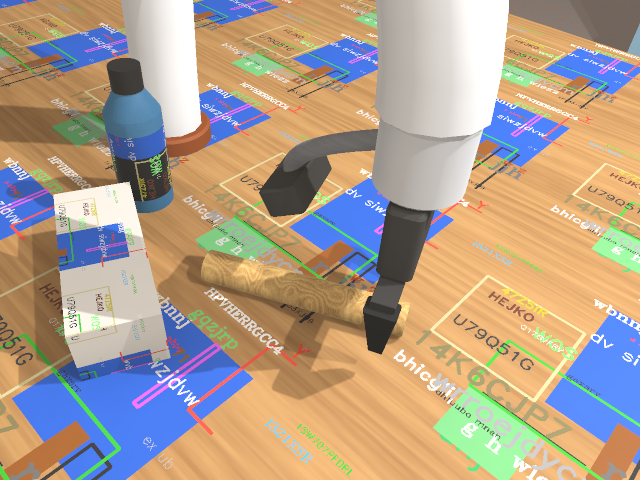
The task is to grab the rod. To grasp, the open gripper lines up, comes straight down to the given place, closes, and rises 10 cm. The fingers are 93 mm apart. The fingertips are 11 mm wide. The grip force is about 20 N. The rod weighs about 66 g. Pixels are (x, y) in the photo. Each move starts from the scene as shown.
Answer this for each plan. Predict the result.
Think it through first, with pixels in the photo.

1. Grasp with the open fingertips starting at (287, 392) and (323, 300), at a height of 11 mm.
Way in: a finger hits the rod at (331, 287).
Answer: A finger hits the rod on the way in.

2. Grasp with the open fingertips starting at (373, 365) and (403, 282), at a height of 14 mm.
Way in: clear.
The fingers overlap it by 14 mm from their tips.
Width at the pads: 27 mm
Once gripped, the pads press on it about 5° from head-on.
Weight: about 66 g
Center of mass: (303, 291), 75 mm horizontally from the middle of where it's gripped
The pads can hold that.
Answer: It's held firmly, and lifts cleanly.

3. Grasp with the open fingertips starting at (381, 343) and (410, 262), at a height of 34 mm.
Way in: clear.
Between the pads: nothing. They close 6 mm short of it.
Answer: The fingers miss it, and close on air.

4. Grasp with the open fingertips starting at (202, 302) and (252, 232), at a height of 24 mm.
Way in: clear.
The fingers overlap it by 5 mm from their tips.
They meet a corner or a slope.
That's too steep for friction to hold.
Answer: It slips out of the fingers as they lift.

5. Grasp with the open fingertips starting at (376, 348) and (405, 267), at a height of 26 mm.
Way in: clear.
The fingers overlap it by 3 mm from their tips.
They meet a corner or a slope.
That's too steep for friction to hold.
Answer: It slips out of the fingers as they lift.

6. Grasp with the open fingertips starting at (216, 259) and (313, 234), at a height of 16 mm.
Way in: a finger hits the rod at (212, 253).
Answer: A finger hits the rod on the way in.

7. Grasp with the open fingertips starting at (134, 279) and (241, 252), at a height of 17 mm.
Way in: a finger hits the box at (123, 245).
Answer: A finger hits the box on the way in.
